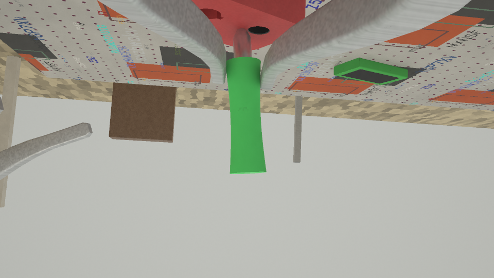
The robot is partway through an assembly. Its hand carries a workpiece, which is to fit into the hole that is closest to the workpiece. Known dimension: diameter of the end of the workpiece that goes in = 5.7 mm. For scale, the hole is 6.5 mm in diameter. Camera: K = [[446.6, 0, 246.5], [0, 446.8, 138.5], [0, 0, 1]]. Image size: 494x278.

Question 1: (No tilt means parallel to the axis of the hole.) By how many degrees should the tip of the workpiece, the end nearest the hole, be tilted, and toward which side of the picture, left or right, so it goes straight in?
5° to the right
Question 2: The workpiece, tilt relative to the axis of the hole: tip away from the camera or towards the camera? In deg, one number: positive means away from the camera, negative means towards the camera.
0
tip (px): [241, 30]
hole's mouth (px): [258, 30]
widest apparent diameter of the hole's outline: 20 px
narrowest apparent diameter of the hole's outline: 8 px
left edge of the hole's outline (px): [248, 29]
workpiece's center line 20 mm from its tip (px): [244, 92]
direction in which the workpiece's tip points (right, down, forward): [-0.05, -0.99, 0.12]
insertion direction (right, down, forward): [0.05, -0.99, 0.13]
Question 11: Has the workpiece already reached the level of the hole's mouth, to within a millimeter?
yes
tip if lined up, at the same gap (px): [258, 31]
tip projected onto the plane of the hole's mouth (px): [241, 29]
